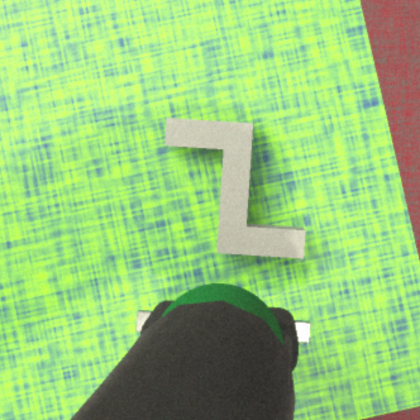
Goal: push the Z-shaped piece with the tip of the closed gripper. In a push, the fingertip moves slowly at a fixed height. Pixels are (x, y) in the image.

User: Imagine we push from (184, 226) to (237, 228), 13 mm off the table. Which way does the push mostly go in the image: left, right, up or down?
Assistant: right

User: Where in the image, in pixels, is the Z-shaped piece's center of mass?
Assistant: (235, 187)

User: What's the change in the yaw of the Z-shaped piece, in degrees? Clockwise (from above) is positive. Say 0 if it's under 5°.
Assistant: -20
